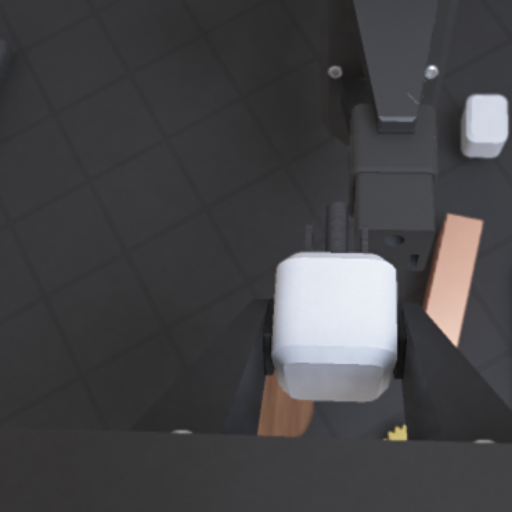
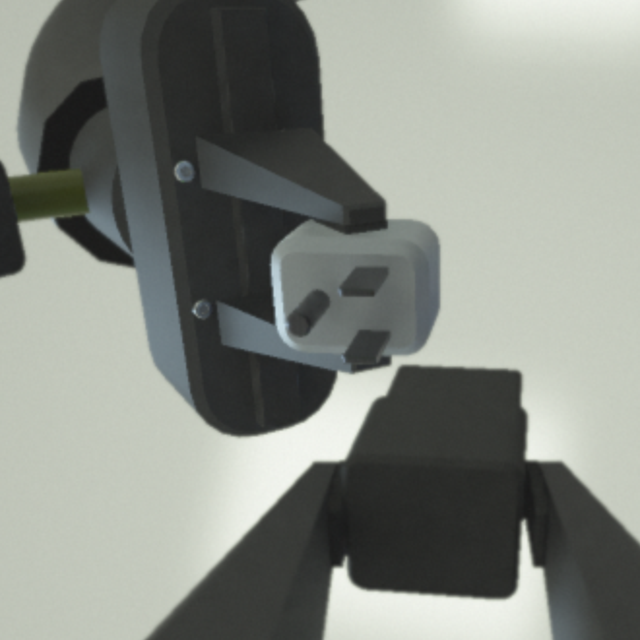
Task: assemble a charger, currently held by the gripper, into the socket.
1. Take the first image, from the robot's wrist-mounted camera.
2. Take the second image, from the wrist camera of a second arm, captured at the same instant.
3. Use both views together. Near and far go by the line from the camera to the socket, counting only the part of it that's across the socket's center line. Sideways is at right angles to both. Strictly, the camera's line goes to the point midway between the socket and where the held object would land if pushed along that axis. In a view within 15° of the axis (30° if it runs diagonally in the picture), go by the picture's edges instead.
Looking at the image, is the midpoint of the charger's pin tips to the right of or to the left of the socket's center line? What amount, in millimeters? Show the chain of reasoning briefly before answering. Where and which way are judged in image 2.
Tip at [329, 326], socket at [458, 418]
Gap along the axis ≈ 5.3 mm
Pushed straight in, it lands at [322, 336]
Its miss has a component of 158.1 px to the left
Scale that way ≈ 5.67 px/mm
Offset = 158.1 / 5.67 = 27.9 mm
Final answer: left, 27.9 mm
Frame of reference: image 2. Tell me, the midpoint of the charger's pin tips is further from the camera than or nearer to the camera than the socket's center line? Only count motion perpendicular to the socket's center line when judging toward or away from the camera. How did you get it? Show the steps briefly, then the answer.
Image 2: tip at [329, 326], socket at [458, 418]
Image 1: tip at [337, 219], socket at [391, 251]
Let g be the gap along the axis, d the offset away from image 2's camera, and s the offset to the right in image 2
s ≈ -27.9 mm
In image 2 it looks 10.6 mm out along the axis: 0.42 g - 0.89 d - 0.19 s = 10.6
In image 1 it looks -7.5 mm out along the axis: 0.88 g - 0.15 d + 0.45 s = -7.5
Solving: g = 5.1 mm, d = -3.5 mm
Final answer: nearer
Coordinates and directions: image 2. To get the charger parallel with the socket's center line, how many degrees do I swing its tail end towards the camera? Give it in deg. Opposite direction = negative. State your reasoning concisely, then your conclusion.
Tip at [329, 326]
30 mm back along its center line: [362, 281]
If it were straight, that would be at [362, 281]
The difference has a component of 0.0 px further from the camera
At about 4.54 px/mm, that's 0.0 / 4.54 = 0.0 mm
Its tail end leans asin(0.0 / 30) = 0° that way
Final answer: 0
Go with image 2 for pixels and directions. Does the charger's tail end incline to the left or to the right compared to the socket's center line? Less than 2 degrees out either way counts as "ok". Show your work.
Tip at [329, 326]
30 mm back along its center line: [362, 281]
If it were straight, that would be at [362, 281]
The difference has a component of 0.0 px to the right
At about 4.79 px/mm, that's 0.0 / 4.79 = 0.0 mm
Its tail end leans asin(0.0 / 30) = 0° that way
Final answer: ok
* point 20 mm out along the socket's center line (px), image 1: [392, 321]
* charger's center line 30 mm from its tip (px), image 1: [334, 345]
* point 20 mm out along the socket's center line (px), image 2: [468, 377]
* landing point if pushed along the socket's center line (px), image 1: [337, 199]
